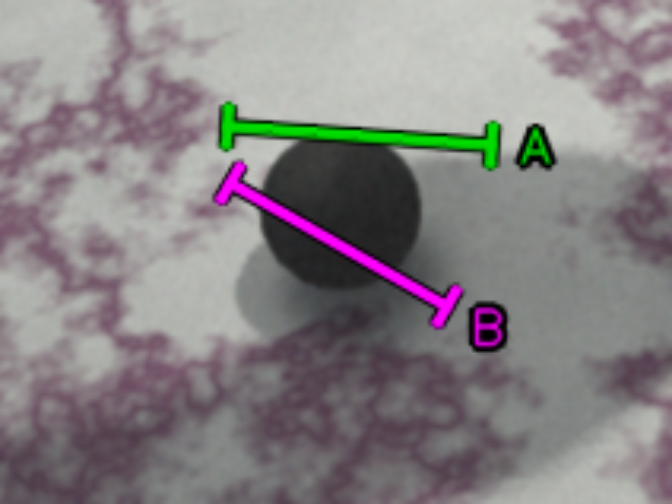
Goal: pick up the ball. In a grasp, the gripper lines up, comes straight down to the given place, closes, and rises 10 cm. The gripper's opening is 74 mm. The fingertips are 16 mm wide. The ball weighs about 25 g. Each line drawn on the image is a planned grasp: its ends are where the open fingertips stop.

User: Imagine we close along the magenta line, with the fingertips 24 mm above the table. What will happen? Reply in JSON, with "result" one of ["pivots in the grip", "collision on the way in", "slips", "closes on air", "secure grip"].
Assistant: {"result": "secure grip"}
